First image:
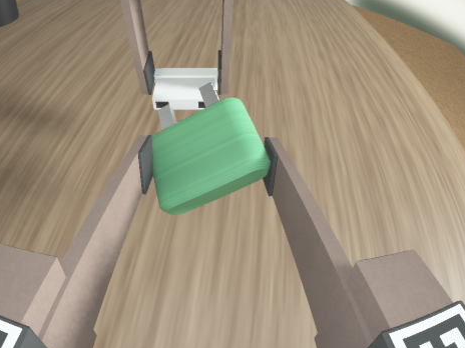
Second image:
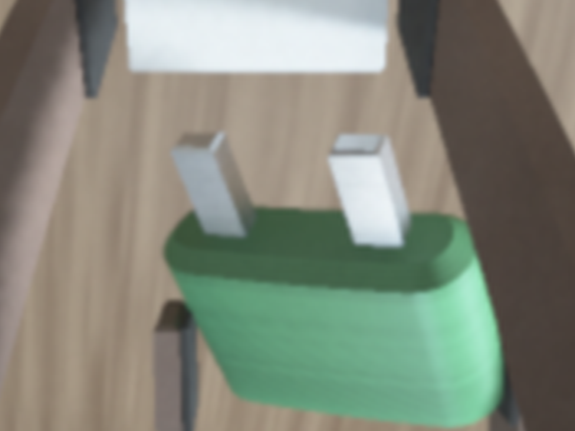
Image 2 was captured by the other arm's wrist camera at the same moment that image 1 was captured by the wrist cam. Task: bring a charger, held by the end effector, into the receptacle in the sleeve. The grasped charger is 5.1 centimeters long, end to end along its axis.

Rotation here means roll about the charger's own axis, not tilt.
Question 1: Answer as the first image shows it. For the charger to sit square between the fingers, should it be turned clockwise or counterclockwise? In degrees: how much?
clockwise, 24.0 degrees
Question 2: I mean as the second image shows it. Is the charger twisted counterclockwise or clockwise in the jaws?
clockwise
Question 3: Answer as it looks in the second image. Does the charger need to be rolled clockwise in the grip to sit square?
no
